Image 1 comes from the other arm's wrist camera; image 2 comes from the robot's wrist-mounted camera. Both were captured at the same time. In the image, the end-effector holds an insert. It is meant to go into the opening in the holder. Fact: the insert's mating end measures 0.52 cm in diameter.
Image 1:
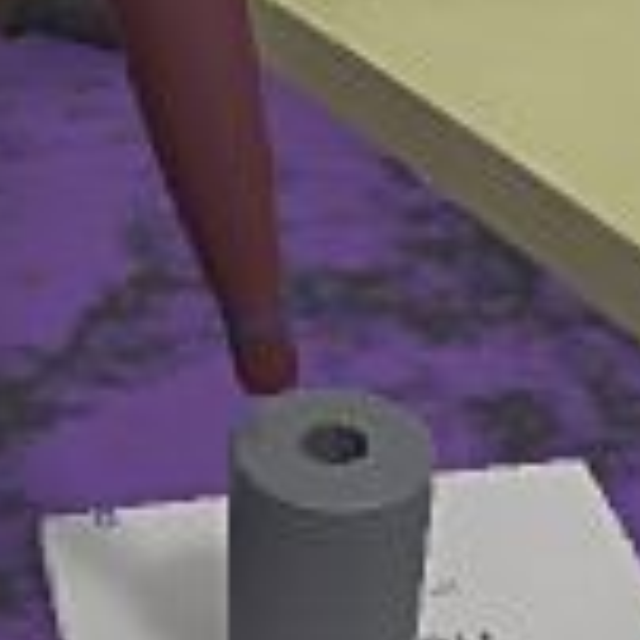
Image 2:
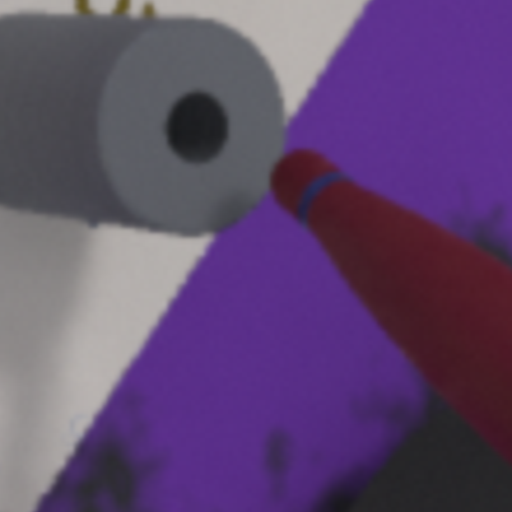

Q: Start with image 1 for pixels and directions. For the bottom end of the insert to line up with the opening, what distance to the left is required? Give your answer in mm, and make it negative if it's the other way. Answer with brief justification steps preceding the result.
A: Tip at (271, 387), opening at (334, 443)
Gap along the axis ≈ 6.7 mm
Pushed straight in, it lands at (269, 452)
Its miss has a component of 64.6 px to the left
Scale that way ≈ 12.03 px/mm
Offset = 64.6 / 12.03 = 5.4 mm
So: -5.4
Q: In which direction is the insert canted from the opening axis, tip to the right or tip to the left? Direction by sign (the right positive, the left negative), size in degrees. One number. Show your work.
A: Tip at (271, 387)
30 mm back along its center line: (184, 30)
If it were straight, that would be at (282, 50)
The difference has a component of 103.9 px to the left
At about 13.62 px/mm, that's 103.9 / 13.62 = 7.6 mm
Its back end leans asin(7.6 / 30) = 15° that way, so its tip points to the right
So: 15
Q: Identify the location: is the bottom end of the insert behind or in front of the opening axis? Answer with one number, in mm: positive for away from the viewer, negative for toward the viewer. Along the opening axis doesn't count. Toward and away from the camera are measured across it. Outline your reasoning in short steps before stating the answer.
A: Image 1: tip at (271, 387), opening at (334, 443)
Image 2: tip at (293, 173), opening at (197, 128)
Let g be the gap along the axis, d the offset away from image 1's camera, and s the offset to the right in image 1
s ≈ -5.4 mm
In image 1 it looks 4.3 mm out along the axis: 0.81 g + 0.59 d + 0.01 s = 4.3
In image 2 it looks 7.7 mm out along the axis: 0.53 g - 0.63 d - 0.57 s = 7.7
Solving: g = 6.6 mm, d = -1.7 mm
So: -1.7
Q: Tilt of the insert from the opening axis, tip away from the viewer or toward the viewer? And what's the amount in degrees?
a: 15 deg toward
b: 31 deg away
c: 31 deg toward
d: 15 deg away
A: a
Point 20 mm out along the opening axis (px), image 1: (346, 238)
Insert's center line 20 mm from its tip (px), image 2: (426, 287)
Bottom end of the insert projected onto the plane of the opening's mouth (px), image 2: (246, 168)
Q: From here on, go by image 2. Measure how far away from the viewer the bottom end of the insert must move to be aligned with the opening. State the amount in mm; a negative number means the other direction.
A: -4.9
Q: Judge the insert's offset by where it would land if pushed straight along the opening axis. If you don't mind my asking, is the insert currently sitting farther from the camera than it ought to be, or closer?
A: farther
